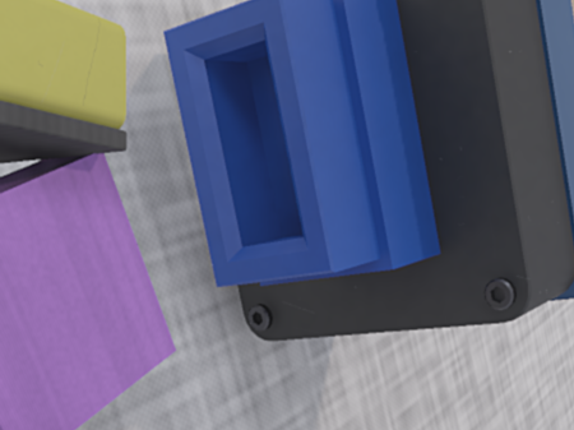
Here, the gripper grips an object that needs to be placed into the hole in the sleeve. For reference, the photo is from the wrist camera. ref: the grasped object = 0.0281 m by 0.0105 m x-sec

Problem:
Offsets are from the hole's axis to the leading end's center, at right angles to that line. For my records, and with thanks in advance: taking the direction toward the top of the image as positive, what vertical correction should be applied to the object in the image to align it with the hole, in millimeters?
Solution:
+12.6 mm

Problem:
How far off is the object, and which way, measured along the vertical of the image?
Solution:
12.6 mm toward the bottom

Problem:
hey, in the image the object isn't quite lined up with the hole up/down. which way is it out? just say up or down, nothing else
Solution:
down

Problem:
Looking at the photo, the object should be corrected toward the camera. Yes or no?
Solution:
Yes

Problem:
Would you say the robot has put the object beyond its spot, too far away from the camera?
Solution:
Yes

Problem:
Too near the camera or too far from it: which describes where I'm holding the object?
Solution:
Too far from it.

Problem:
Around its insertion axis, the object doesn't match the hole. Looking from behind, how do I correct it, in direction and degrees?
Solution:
Counter-clockwise by 5°

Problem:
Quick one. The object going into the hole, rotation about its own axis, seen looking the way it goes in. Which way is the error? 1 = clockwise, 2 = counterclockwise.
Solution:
1

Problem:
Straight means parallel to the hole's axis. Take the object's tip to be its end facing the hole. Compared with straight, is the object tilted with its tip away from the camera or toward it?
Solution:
It's tilted with its tip away from the camera.

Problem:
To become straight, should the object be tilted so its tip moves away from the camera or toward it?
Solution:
It should be tilted so its tip moves toward the camera.

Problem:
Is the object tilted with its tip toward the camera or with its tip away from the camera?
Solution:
It's tilted 4° with its tip away from the camera.

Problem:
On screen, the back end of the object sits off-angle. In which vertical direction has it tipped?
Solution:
Down

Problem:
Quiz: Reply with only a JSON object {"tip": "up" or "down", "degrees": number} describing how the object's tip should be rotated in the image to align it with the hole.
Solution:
{"tip": "down", "degrees": 14}
